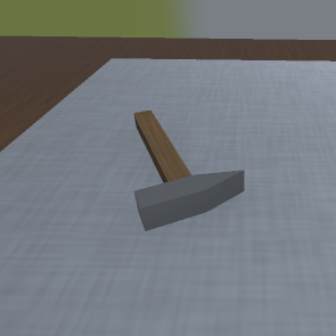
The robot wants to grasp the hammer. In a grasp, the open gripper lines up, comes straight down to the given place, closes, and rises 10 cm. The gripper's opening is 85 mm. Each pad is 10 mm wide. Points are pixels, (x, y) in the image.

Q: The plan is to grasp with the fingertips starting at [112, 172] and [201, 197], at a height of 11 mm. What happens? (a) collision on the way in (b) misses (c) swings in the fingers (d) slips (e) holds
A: a
